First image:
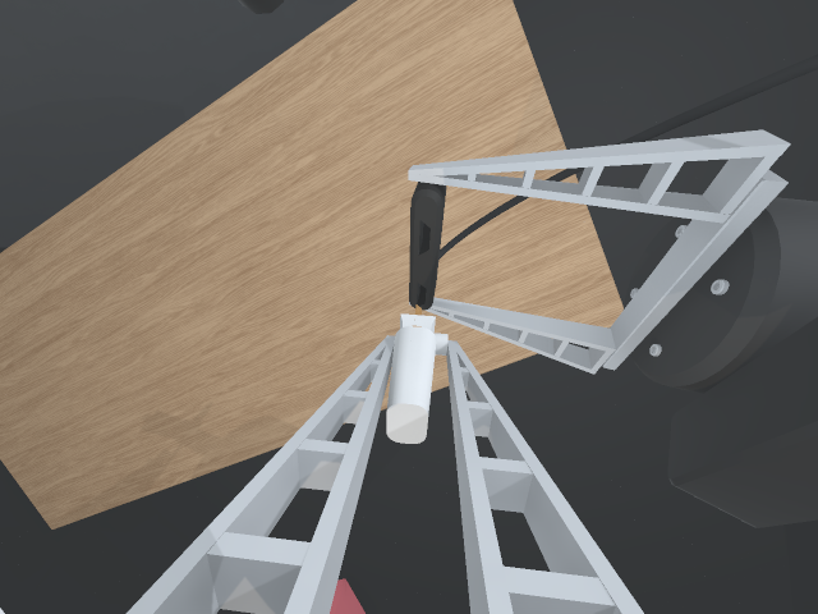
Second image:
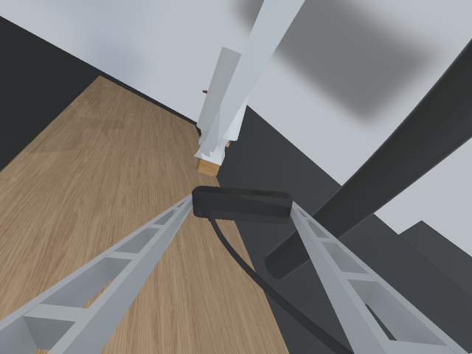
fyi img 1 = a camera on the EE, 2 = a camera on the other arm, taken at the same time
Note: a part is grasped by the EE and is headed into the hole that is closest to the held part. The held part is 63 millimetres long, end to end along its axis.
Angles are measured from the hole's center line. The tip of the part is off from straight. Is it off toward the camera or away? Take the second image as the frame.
away
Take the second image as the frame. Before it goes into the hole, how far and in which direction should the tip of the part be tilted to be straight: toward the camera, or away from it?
9° toward the camera
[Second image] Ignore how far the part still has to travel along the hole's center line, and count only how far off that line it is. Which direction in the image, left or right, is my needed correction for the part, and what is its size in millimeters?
Right, 3 mm
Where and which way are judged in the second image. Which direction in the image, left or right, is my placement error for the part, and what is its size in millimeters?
Left, 3 mm
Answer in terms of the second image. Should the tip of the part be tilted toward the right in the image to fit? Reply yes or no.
yes
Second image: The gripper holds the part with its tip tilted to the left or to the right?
The tip is tilted to the left.
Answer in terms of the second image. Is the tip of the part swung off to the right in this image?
No.
